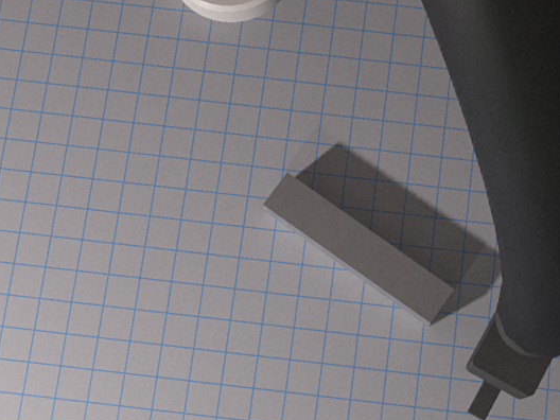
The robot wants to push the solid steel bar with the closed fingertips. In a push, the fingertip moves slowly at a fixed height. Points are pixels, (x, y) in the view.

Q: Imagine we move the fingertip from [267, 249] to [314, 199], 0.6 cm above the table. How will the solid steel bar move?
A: It slides, and turns clockwise by about 25° (seen from above).
